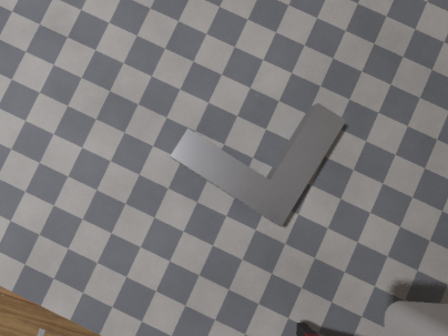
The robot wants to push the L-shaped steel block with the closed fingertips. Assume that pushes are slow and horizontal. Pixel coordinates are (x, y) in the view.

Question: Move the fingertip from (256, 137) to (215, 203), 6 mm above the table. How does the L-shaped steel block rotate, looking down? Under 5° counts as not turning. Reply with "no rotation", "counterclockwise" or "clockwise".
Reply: counterclockwise
